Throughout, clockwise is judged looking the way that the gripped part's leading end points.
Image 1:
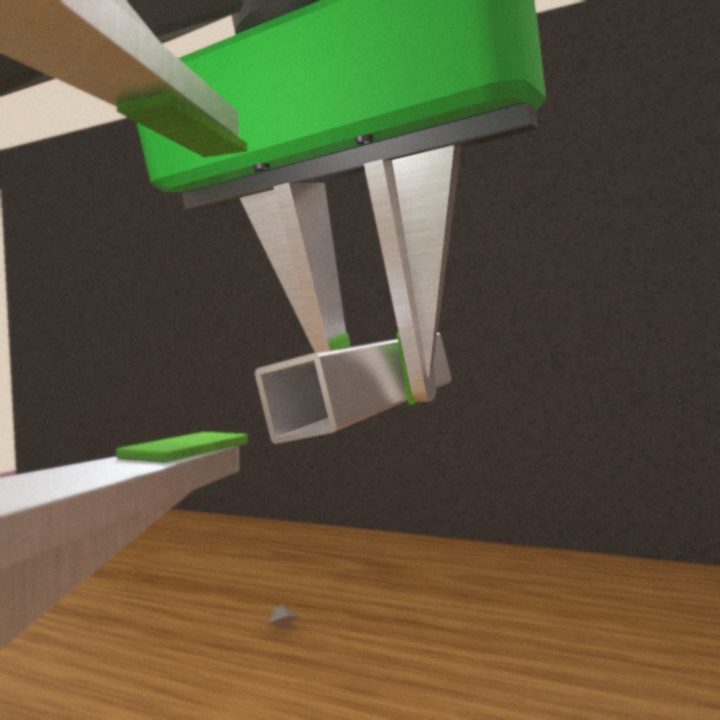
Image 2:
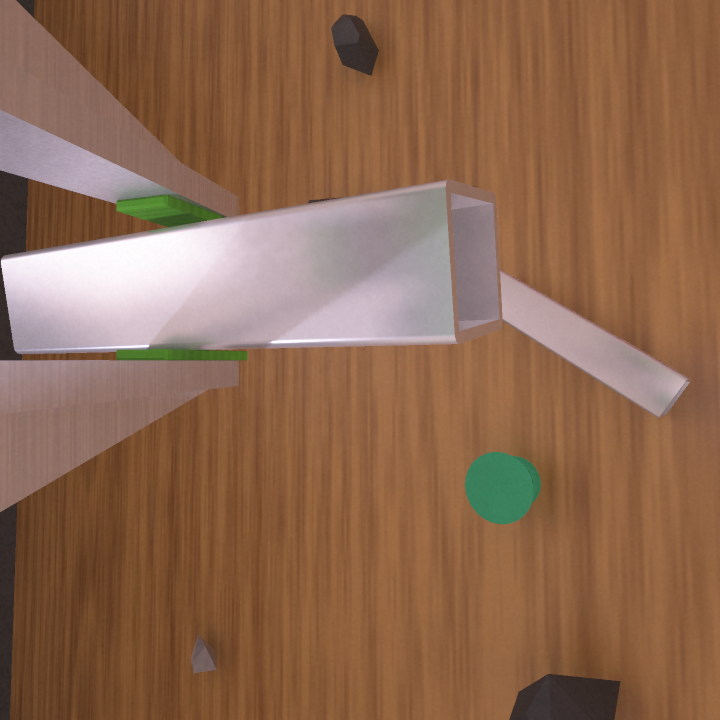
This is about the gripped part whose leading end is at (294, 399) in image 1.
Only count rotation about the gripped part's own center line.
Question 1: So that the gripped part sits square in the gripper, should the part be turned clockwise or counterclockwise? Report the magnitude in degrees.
Counterclockwise, 8.4 deg
